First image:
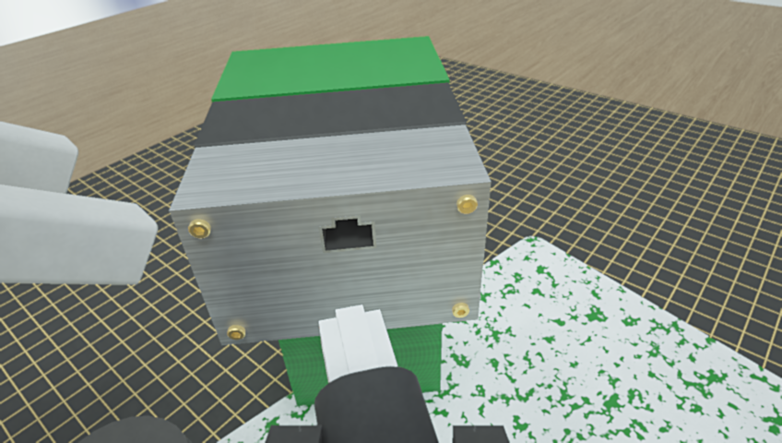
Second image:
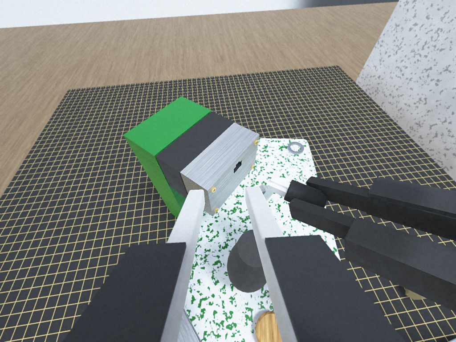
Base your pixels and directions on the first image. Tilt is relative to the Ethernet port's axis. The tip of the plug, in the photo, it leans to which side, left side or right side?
left
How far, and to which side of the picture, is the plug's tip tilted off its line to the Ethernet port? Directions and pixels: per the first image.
9° to the left
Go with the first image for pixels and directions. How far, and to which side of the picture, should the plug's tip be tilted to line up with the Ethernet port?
9° to the right
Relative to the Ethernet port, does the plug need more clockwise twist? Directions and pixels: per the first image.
No.
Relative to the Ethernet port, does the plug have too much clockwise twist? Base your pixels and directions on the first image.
Yes.
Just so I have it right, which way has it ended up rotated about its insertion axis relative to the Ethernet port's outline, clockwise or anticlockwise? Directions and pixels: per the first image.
Clockwise
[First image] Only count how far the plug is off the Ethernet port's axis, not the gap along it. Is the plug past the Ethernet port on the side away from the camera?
No
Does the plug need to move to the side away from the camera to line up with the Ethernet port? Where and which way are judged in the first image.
Yes
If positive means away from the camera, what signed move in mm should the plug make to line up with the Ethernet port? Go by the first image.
+4 mm
